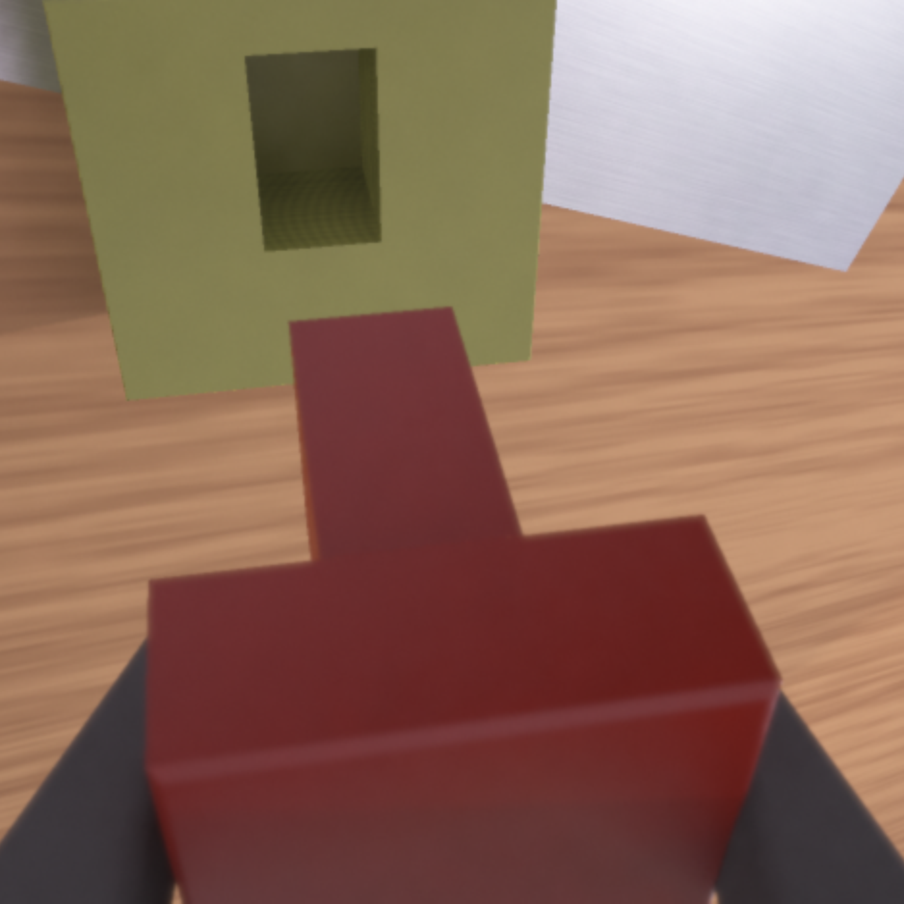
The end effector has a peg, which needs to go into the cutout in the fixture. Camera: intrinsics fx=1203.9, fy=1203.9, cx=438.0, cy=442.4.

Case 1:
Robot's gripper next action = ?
It's lined up and straight, so push it straight in.
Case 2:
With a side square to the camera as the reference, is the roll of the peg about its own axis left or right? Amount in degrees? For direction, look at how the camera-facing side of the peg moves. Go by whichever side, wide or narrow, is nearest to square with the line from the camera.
Right, 7°
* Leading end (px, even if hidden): (373, 420)
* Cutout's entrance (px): (317, 155)
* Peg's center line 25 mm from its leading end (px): (399, 550)
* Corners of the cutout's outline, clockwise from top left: (244, 55), (376, 47), (381, 242), (264, 252)
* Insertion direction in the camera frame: [-0.17, -0.65, 0.74]
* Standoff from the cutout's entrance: 76 mm
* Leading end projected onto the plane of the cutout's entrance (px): (320, 157)
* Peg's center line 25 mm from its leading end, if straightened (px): (400, 549)
